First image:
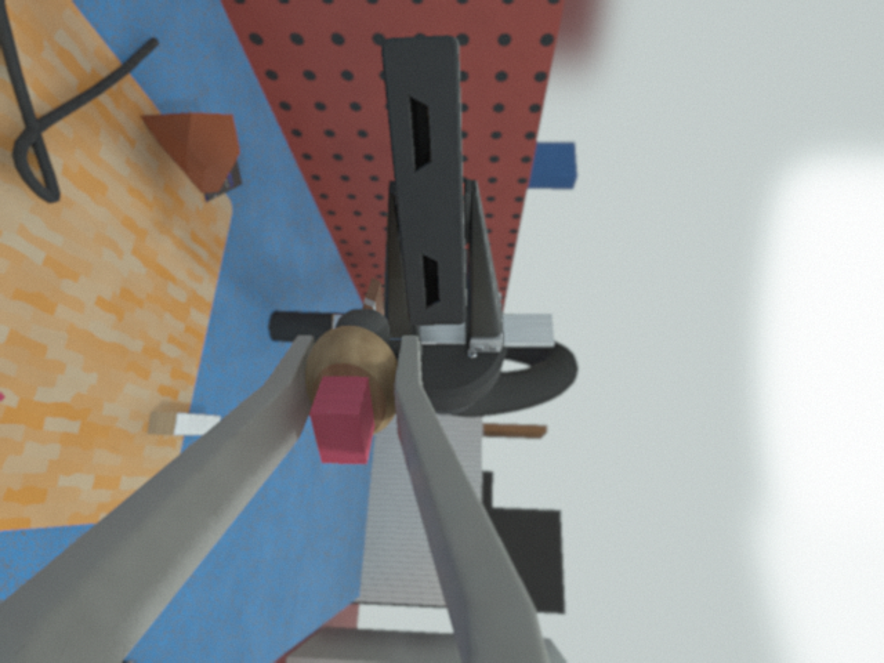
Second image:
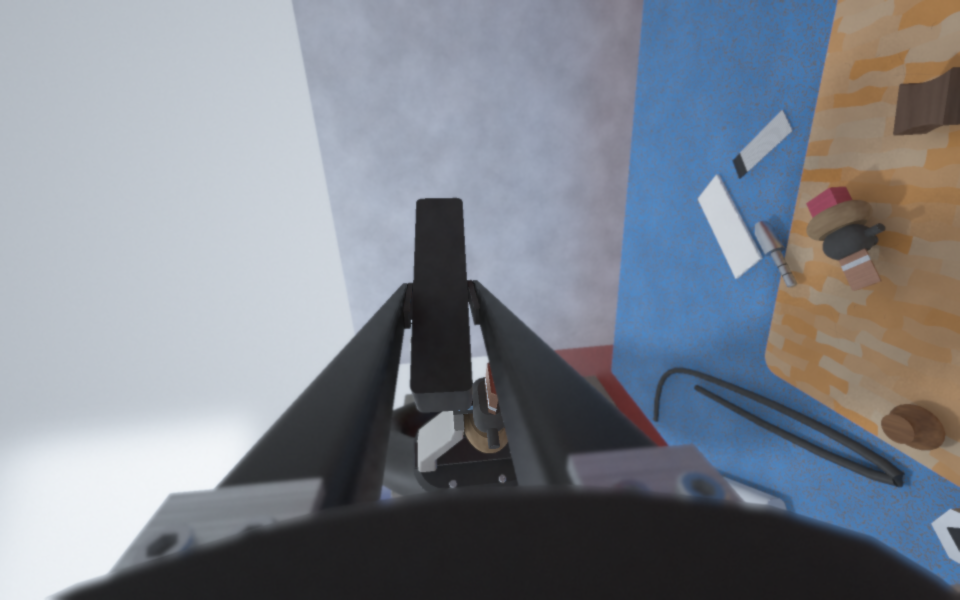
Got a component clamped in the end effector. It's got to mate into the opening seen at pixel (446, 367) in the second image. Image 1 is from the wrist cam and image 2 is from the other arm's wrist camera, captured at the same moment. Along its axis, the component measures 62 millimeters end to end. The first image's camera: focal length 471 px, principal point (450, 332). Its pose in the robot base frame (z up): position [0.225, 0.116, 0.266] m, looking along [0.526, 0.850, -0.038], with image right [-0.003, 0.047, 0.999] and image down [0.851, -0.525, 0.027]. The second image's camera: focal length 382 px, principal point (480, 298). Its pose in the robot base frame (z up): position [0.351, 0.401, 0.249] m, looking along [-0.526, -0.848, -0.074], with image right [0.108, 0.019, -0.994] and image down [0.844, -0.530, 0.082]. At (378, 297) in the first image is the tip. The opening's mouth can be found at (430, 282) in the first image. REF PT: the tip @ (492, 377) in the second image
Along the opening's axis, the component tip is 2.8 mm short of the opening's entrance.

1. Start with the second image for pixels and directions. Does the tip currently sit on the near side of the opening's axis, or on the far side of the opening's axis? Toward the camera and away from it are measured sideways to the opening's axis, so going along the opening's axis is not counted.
Near side
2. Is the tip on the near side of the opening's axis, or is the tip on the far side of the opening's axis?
Near side
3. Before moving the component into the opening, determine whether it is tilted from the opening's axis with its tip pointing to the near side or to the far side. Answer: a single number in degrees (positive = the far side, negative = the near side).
5
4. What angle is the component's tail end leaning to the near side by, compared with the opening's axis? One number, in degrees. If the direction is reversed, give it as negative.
5
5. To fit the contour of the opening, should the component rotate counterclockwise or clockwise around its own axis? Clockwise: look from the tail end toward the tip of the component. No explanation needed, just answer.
Counterclockwise
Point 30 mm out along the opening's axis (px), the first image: (423, 328)
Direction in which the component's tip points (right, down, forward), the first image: [0.02, -0.59, 0.81]
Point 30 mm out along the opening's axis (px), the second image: (449, 392)
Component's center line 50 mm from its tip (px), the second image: (486, 420)
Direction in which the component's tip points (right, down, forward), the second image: [0.03, -0.60, -0.80]
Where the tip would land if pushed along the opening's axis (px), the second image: (492, 374)
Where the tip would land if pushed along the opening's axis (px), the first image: (379, 293)
